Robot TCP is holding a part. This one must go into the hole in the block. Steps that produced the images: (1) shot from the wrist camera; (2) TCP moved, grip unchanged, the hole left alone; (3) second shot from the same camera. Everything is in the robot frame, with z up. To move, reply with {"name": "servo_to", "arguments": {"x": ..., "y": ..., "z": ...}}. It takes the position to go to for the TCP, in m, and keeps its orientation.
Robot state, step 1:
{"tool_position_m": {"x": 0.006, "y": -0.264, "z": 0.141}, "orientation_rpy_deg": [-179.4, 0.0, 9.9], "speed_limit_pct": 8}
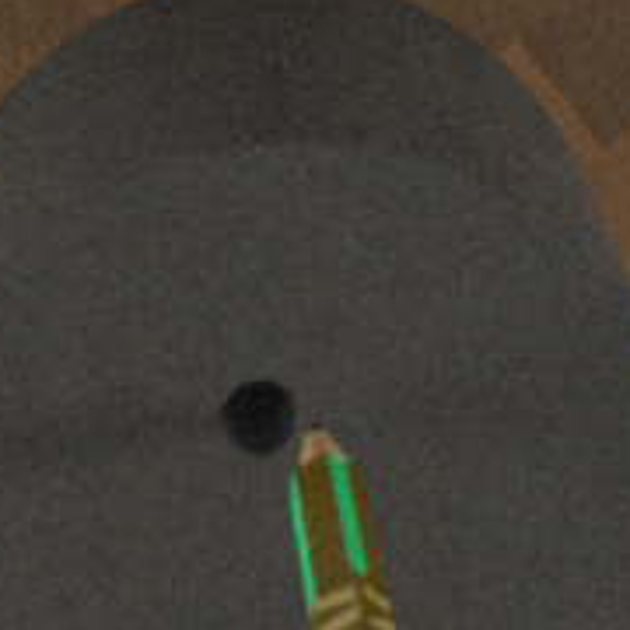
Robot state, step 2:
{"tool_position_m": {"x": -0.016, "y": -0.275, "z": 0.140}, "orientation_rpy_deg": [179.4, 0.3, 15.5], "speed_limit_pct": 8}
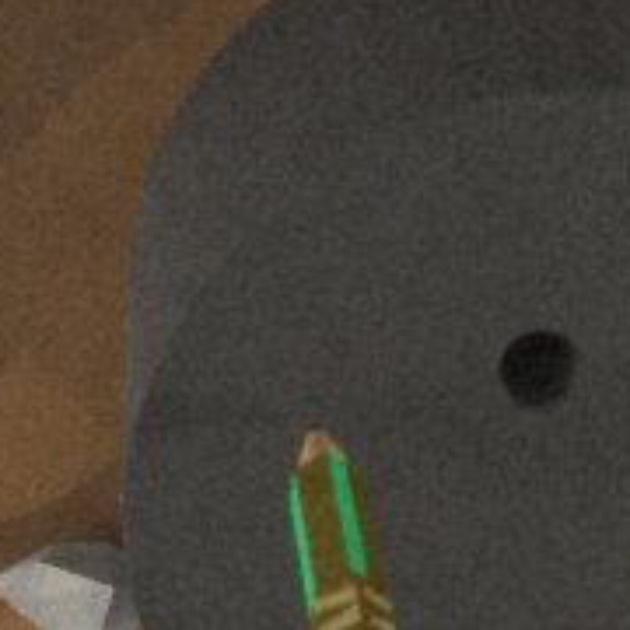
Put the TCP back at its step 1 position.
{"name": "servo_to", "arguments": {"x": 0.006, "y": -0.264, "z": 0.141}}

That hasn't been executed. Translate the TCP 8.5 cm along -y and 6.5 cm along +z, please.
{"name": "servo_to", "arguments": {"x": -0.016, "y": -0.360, "z": 0.205}}
